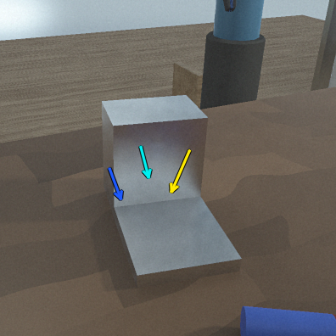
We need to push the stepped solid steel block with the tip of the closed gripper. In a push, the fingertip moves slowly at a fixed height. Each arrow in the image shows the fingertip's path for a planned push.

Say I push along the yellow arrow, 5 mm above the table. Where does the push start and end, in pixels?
From (189, 150) to (171, 191)

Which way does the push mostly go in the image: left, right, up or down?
down

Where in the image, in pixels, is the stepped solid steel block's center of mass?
(154, 168)

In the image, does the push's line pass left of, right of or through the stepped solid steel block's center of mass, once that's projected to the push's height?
Right of it

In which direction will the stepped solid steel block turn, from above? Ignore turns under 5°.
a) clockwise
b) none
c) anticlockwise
a
